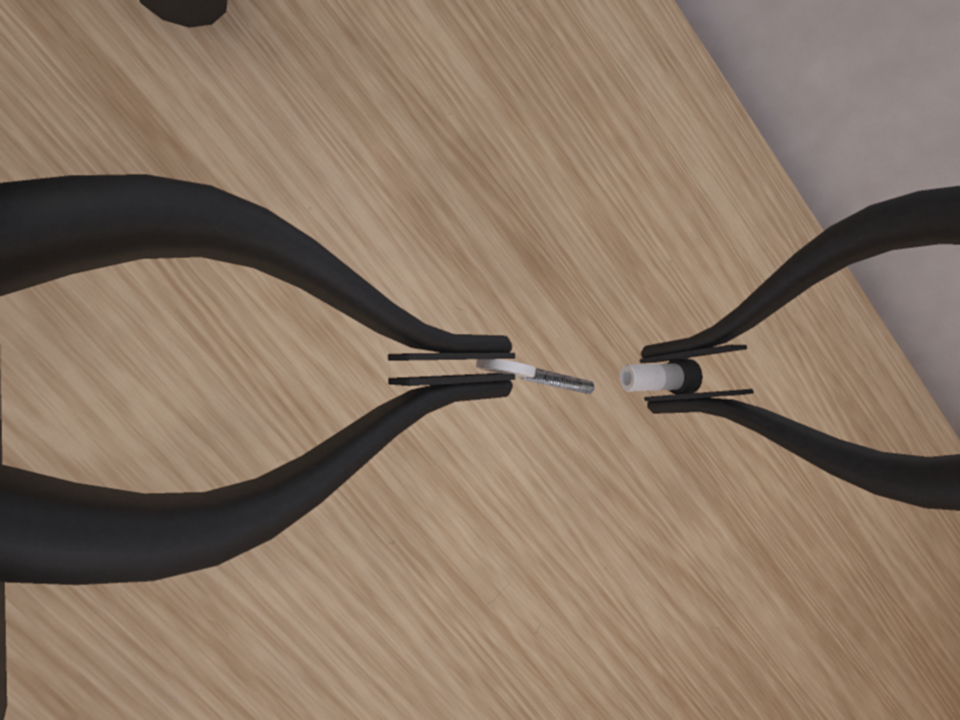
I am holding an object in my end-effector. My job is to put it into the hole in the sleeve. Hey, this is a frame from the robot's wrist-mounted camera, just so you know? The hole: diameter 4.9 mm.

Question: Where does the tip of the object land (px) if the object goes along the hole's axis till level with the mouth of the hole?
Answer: [640, 385]
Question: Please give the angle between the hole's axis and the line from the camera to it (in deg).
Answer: 55°
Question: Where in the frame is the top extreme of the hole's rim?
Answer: [626, 370]
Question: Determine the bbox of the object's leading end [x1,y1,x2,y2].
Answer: [585, 381, 595, 394]
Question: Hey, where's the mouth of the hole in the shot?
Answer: [626, 377]
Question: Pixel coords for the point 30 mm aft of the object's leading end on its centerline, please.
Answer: [504, 367]
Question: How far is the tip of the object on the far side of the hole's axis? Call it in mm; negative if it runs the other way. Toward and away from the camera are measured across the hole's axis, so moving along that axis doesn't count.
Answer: -6.8
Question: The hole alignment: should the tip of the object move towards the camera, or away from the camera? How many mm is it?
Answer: away, 6.8 mm
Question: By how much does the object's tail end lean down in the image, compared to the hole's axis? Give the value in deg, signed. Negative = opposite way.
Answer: -11
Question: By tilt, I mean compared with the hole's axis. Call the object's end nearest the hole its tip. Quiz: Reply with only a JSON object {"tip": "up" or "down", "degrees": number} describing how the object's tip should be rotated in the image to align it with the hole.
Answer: {"tip": "up", "degrees": 11}
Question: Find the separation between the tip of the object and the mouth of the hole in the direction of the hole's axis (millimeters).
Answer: 16.9 mm
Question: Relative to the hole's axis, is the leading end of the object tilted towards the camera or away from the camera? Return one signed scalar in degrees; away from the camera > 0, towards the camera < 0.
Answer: 14
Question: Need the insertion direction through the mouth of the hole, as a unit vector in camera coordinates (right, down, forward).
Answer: [0.96, -0.01, 0.29]
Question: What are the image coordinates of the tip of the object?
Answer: [590, 387]
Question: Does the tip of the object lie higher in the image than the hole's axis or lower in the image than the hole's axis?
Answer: lower
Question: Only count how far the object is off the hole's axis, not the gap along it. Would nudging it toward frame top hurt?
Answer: No
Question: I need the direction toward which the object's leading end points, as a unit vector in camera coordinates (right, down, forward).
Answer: [0.85, 0.20, 0.49]
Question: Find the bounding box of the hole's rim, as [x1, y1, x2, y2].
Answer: [622, 370, 631, 385]
